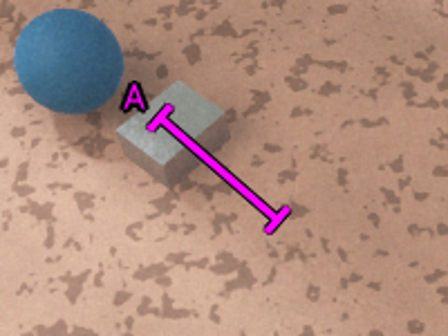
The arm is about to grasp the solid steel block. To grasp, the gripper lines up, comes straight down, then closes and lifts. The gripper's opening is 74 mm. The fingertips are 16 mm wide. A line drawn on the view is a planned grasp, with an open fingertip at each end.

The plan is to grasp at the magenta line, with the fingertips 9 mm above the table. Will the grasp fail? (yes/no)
yes
